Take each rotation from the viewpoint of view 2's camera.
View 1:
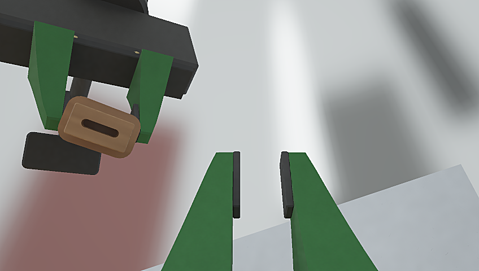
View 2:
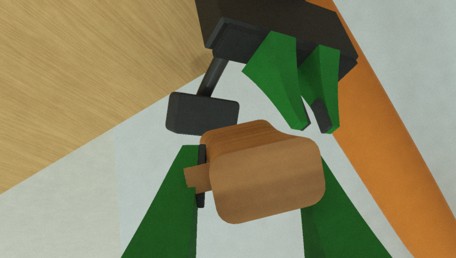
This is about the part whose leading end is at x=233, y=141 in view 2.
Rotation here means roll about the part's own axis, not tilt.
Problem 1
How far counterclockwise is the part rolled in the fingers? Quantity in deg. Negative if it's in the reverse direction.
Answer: 12
